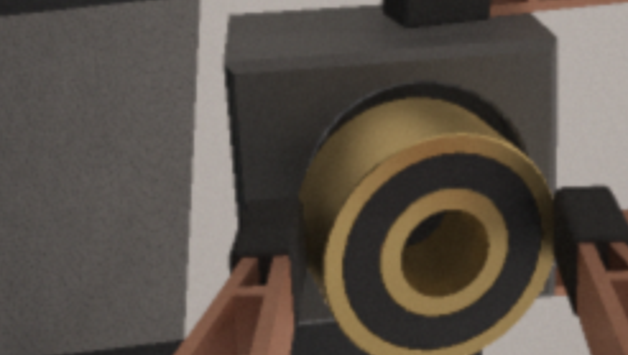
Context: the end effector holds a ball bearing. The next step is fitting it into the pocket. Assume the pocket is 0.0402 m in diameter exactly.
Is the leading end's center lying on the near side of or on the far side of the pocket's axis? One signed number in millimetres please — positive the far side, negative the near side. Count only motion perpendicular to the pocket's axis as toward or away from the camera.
-1

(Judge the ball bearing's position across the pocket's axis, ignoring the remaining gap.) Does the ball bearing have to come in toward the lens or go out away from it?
out

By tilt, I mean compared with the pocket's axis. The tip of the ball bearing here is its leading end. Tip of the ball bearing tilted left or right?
Left

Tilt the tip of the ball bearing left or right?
Right

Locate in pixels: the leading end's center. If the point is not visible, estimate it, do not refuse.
(407, 207)

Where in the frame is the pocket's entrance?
(419, 190)

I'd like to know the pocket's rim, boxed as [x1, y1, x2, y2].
[307, 84, 526, 290]

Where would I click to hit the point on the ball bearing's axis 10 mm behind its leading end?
(427, 231)

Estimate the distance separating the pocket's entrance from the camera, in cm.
17.6 cm

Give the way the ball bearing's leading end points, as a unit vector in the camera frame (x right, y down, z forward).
[-0.34, -0.24, 0.91]

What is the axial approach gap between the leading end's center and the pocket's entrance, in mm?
6 mm

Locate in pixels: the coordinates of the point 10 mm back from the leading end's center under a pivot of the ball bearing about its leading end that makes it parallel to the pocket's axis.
(416, 233)

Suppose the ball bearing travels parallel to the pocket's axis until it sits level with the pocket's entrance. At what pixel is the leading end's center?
(402, 191)
